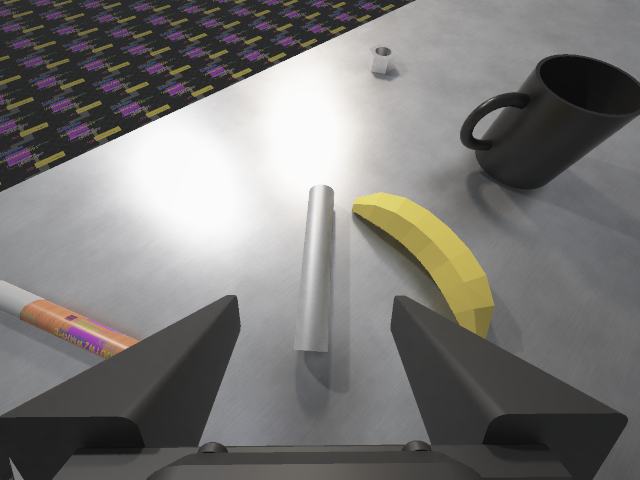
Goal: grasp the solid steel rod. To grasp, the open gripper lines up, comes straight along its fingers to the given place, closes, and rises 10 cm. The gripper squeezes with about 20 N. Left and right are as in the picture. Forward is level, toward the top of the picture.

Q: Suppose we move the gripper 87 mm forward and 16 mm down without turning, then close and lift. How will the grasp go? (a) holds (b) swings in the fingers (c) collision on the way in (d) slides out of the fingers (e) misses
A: e

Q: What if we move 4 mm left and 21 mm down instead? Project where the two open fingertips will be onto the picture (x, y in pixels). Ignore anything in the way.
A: [243, 319] and [372, 319]

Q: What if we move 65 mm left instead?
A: [86, 312] and [242, 311]
